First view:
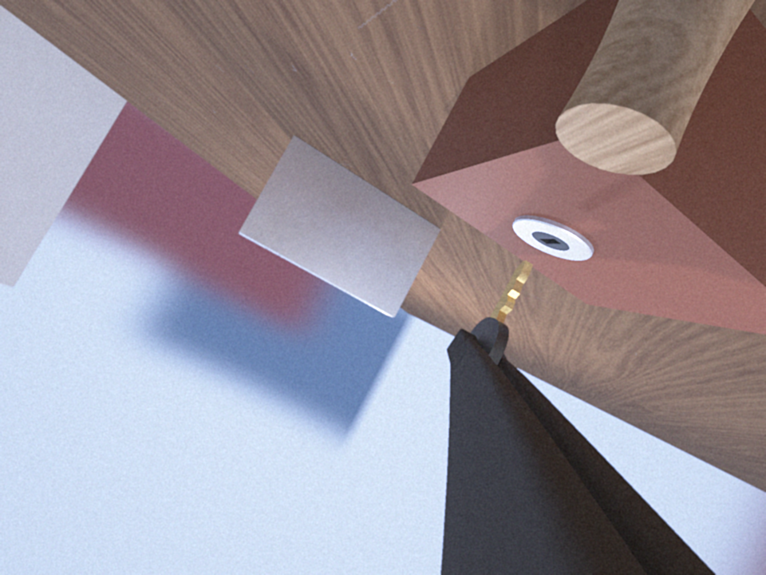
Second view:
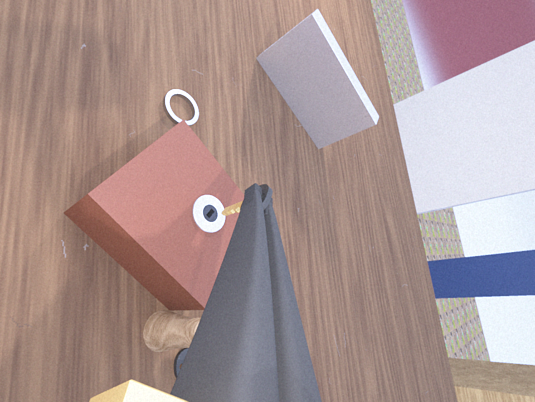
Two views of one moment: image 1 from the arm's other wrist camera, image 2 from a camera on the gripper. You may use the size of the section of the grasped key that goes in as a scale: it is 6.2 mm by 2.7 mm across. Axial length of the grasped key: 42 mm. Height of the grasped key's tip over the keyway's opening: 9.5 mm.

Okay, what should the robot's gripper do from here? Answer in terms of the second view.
Swing the grasped key's tail end 2.3 degrees closer to the camera, pivoting on its tip. Twist it 11.9 degrees clockwise, as seen from its tail end. Move the grasped key 2.9 mm up in the image and 1.8 mm closer to the camera. Then slide it straight in.
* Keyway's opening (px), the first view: (550, 241)
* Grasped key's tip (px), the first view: (528, 262)
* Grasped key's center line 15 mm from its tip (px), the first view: (505, 305)
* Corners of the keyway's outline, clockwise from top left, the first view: (539, 238), (554, 238), (561, 243), (546, 243)
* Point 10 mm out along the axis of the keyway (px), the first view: (536, 269)
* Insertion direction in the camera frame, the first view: [0.47, -0.88, 0.08]
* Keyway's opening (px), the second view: (210, 213)
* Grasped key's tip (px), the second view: (222, 213)
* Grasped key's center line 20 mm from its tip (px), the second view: (243, 205)
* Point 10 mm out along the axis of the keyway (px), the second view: (219, 209)
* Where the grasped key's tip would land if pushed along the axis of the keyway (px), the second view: (213, 216)
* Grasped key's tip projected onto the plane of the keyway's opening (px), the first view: (541, 235)

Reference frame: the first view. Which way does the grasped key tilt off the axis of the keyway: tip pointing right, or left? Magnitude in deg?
1.4 degrees right
